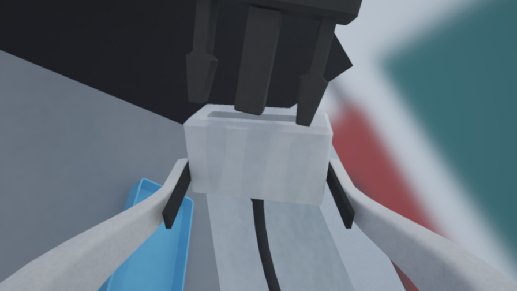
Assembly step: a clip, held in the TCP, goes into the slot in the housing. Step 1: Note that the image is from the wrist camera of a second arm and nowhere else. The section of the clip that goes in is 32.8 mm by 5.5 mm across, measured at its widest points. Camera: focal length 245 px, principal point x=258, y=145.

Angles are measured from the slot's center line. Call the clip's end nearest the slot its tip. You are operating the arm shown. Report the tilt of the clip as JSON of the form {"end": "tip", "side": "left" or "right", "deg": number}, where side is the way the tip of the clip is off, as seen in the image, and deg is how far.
{"end": "tip", "side": "left", "deg": 10}

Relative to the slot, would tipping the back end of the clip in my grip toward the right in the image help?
No

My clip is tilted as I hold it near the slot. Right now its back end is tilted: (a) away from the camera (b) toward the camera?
a

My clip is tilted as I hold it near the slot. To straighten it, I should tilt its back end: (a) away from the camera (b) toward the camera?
b

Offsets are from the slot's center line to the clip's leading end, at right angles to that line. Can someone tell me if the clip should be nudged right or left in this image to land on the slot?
It should be nudged right.

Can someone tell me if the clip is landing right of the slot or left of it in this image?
It's landing left of it.

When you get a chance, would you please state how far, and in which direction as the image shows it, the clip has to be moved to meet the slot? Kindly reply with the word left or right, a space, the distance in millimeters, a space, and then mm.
right 2.4 mm

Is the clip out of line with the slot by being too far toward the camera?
Yes
